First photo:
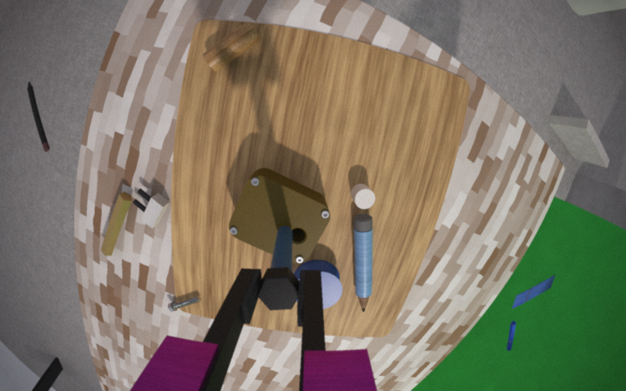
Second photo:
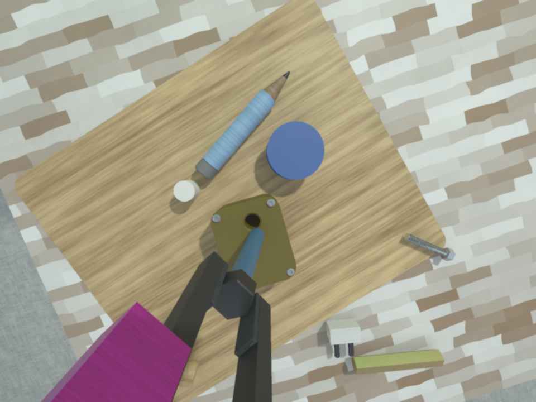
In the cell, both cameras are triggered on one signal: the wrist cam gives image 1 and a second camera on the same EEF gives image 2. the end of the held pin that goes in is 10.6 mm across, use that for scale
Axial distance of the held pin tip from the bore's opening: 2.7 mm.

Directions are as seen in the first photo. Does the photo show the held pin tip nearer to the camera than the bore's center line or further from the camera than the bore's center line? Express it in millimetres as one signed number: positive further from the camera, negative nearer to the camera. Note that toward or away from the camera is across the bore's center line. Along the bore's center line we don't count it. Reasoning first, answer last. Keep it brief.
Tip at (284, 233), bore at (297, 235)
Gap along the axis ≈ 2.7 mm
Pushed straight in, it lands at (285, 231)
Its miss has a component of 3.7 px nearer to the camera
Scale that way ≈ 1.27 px/mm
Offset = 3.7 / 1.27 = 2.9 mm
Final answer: -2.9
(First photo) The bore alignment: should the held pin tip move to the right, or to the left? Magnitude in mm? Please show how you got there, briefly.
Tip at (284, 233), bore at (297, 235)
Gap along the axis ≈ 2.7 mm
Pushed straight in, it lands at (285, 231)
Its miss has a component of 12.8 px to the left
Scale that way ≈ 1.41 px/mm
Offset = 12.8 / 1.41 = 9.1 mm
Final answer: right, 9.1 mm
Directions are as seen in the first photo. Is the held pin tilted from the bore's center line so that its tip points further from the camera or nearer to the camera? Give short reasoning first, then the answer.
If it were straight, the held pin would be seen about 25° from end-on
It's seen about 18° from end-on
Its rear end leans 25 - 18 = 7° nearer to the camera, so its tip points further from the camera
Final answer: further
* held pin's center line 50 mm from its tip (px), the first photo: (281, 262)
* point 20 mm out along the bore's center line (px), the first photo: (297, 249)
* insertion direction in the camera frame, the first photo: [-0.06, -0.29, 0.96]
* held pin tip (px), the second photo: (256, 235)
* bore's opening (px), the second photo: (252, 222)
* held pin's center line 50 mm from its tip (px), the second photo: (245, 265)
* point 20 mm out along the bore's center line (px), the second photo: (251, 227)
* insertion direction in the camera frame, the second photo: [-0.03, -0.10, 0.99]
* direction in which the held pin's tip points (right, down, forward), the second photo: [0.08, -0.18, 0.98]
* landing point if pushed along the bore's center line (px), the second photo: (256, 234)
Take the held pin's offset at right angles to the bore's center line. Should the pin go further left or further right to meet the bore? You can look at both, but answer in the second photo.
left
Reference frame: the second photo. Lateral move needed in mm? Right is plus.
-3.4 mm
